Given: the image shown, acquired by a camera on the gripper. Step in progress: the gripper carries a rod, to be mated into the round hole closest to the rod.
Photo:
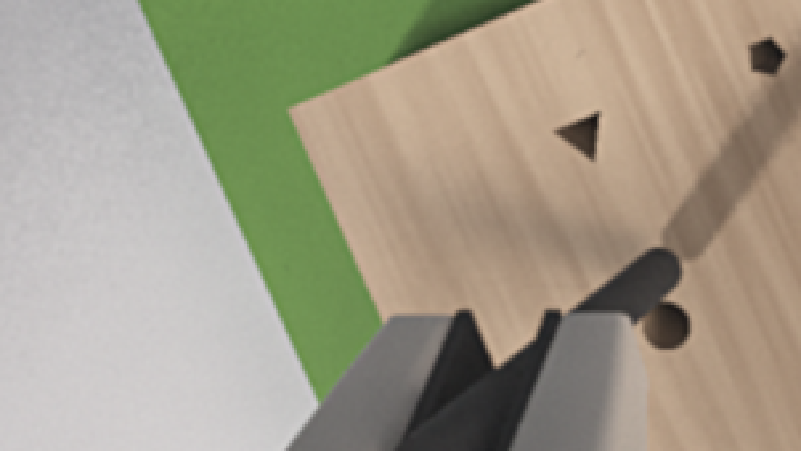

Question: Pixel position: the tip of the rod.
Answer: [659, 270]
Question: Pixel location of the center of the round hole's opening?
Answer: [666, 326]
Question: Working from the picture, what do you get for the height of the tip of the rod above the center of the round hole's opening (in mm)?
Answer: 2.5
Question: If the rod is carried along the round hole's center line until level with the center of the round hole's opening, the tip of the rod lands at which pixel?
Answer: [665, 264]
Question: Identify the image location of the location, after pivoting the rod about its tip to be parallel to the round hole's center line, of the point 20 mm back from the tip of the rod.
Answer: [601, 329]
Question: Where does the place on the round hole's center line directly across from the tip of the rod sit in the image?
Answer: [660, 333]
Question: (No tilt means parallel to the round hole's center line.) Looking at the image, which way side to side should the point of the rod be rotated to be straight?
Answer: Left
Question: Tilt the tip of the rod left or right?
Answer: Left
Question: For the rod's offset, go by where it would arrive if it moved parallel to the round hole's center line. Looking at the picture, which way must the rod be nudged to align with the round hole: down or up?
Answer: Down
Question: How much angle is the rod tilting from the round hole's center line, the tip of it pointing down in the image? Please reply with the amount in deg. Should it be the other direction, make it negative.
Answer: -1
